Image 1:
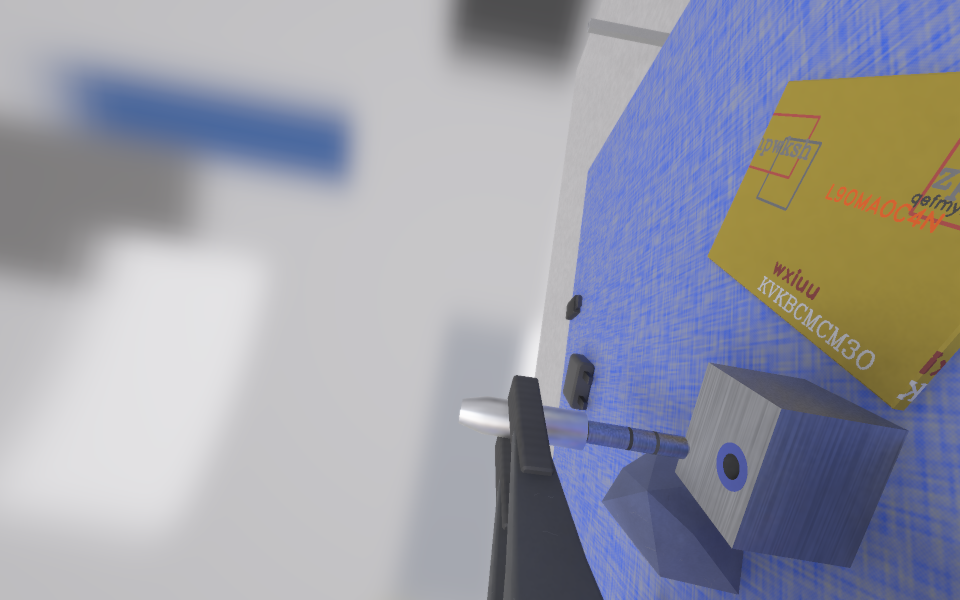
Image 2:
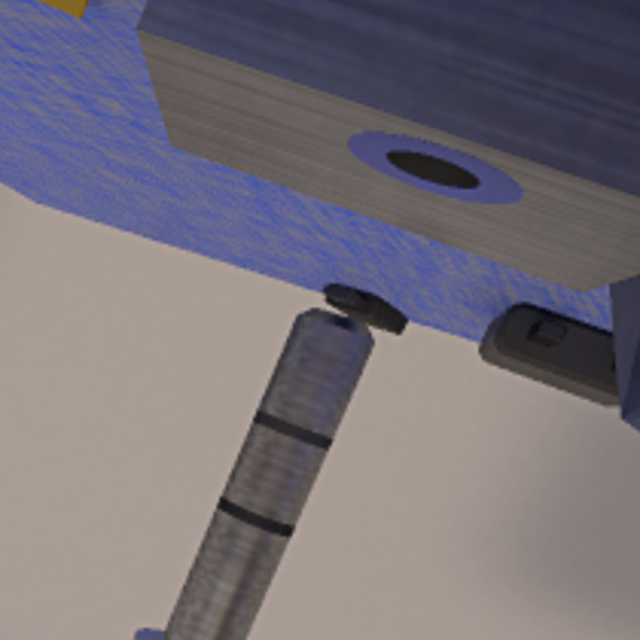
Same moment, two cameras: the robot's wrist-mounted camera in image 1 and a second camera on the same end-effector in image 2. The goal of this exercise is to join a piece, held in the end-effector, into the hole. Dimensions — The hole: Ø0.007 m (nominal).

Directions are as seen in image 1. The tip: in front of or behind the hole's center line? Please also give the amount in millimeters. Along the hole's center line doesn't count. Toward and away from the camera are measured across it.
behind, 2.1 mm

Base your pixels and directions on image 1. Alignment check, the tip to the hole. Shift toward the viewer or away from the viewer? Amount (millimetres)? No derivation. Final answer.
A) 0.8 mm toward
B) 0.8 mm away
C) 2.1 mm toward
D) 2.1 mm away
C

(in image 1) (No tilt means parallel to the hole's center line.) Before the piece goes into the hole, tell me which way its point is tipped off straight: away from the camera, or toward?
Toward

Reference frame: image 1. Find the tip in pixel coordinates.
(685, 448)

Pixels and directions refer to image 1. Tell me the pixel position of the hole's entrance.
(731, 466)

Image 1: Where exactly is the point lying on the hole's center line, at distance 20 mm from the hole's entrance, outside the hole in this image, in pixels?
(661, 454)

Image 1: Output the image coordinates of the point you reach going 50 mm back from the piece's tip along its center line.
(513, 419)

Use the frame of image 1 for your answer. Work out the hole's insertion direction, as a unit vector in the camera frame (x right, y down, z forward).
[0.98, 0.17, 0.02]

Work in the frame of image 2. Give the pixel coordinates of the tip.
(340, 317)

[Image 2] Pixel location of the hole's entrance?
(432, 169)

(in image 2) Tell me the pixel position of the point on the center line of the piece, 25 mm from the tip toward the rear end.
(218, 604)

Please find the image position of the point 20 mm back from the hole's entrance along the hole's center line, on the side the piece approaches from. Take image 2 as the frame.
(320, 420)

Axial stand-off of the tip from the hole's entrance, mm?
12.0 mm

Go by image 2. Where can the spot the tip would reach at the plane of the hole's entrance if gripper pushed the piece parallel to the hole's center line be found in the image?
(405, 171)

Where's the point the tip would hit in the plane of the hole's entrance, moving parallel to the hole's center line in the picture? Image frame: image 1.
(726, 454)
